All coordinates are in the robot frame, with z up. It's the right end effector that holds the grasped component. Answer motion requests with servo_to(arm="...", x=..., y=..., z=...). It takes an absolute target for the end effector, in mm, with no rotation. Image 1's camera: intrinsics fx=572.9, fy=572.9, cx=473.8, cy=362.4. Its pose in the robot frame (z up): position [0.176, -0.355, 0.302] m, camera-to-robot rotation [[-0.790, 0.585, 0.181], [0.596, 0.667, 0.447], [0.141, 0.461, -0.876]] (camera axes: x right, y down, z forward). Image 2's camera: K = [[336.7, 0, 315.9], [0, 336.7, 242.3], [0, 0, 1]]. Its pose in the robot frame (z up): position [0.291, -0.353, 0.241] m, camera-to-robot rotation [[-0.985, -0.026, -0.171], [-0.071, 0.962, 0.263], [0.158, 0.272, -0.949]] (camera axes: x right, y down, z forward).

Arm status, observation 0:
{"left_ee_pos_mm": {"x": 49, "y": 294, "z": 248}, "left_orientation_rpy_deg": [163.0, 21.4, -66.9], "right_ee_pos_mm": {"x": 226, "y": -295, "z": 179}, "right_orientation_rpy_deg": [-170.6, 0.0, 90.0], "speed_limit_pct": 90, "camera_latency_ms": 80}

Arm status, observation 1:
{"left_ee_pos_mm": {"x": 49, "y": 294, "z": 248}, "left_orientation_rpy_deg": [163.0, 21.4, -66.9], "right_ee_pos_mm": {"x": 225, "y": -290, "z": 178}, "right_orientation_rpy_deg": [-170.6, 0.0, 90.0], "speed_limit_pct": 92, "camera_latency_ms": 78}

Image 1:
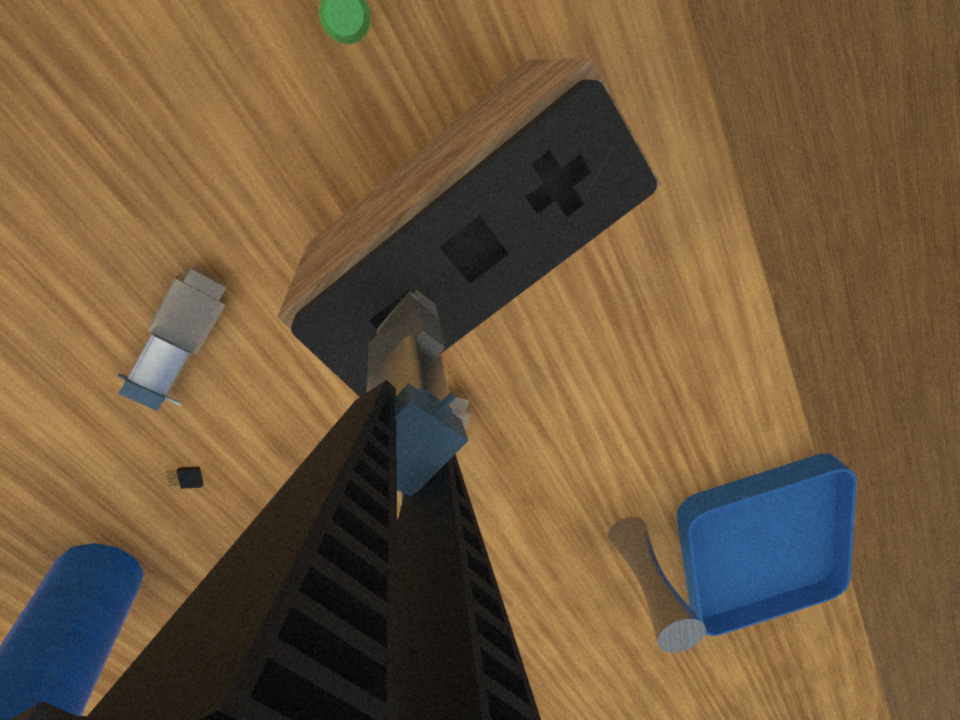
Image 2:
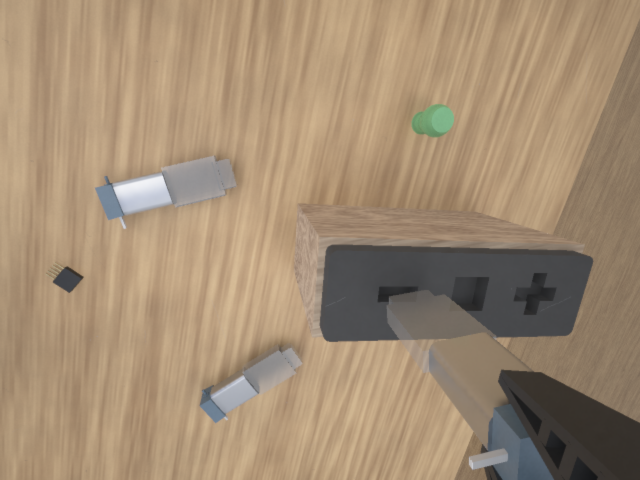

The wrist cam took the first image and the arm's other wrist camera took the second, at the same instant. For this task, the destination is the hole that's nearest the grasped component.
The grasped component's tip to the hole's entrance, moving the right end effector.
servo_to(arm="right", x=227, y=-290, z=172)

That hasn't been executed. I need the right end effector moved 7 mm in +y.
servo_to(arm="right", x=225, y=-283, z=178)
